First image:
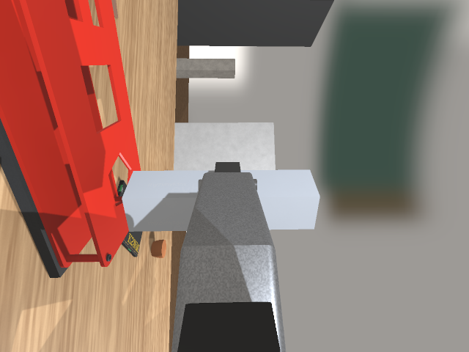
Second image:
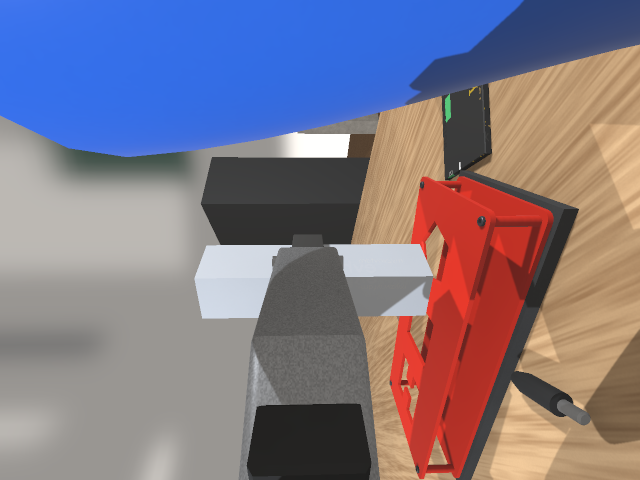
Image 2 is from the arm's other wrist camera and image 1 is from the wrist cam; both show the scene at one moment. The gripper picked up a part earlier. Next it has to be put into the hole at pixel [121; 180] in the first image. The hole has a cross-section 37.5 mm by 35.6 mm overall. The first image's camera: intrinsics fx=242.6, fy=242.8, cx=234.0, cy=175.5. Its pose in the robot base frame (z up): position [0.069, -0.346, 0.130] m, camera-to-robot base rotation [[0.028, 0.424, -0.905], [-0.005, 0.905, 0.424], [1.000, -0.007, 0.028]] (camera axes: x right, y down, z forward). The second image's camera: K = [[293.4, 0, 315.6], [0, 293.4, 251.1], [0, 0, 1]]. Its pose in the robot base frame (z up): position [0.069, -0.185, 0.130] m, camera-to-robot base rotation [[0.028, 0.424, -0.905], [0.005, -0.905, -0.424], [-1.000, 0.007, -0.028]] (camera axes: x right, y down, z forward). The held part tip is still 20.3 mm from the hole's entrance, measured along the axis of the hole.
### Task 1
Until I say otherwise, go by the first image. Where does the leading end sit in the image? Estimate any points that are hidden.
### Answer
[134, 201]

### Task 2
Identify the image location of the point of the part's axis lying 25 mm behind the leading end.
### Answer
[174, 200]

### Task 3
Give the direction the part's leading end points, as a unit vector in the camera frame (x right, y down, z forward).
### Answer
[-1.00, 0.01, -0.03]

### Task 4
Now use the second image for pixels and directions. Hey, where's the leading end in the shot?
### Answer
[418, 280]

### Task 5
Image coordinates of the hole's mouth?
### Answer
[433, 254]

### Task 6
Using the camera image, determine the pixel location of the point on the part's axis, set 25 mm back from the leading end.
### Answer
[371, 280]

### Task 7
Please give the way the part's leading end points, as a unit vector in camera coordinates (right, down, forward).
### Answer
[1.00, -0.01, 0.03]

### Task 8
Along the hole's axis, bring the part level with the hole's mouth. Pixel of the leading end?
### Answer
[455, 279]

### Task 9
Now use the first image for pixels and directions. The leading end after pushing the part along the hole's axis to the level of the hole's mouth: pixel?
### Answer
[102, 201]

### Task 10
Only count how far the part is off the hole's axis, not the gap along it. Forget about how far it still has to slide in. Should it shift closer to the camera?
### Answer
No

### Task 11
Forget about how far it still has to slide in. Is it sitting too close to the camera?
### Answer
Yes

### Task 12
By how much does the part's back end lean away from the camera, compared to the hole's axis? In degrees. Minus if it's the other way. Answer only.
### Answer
0

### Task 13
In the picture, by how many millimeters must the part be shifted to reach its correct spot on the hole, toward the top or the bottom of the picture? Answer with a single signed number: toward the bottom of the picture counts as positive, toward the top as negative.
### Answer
-14 mm

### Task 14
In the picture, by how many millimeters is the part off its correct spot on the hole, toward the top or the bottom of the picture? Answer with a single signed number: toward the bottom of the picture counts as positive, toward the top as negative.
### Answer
+14 mm
